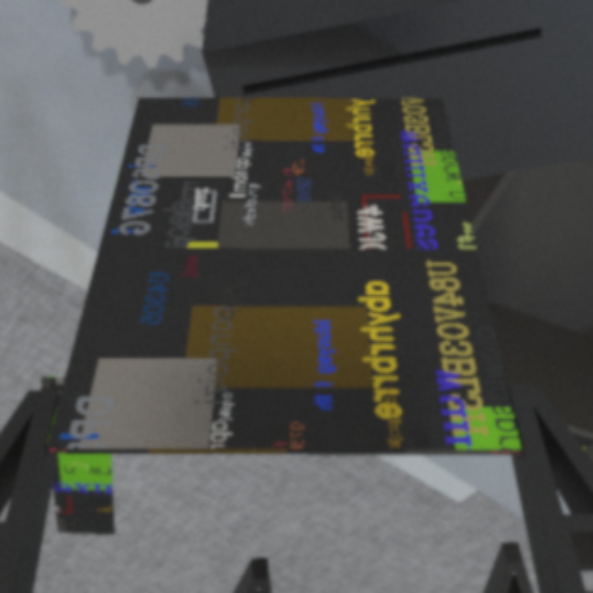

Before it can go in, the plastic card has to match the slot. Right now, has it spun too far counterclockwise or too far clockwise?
clockwise

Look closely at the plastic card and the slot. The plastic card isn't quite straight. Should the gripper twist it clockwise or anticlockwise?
anticlockwise

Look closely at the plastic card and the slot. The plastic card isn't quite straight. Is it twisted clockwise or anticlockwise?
clockwise

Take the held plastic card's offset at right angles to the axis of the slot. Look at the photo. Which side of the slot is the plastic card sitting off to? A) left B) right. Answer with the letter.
A

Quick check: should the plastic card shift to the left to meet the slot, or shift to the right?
It should shift to the right.

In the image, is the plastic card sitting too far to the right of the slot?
No

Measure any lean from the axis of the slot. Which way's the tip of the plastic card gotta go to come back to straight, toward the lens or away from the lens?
Toward

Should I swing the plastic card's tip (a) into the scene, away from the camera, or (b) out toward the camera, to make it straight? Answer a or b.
b

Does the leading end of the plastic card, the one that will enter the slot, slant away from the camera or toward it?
away
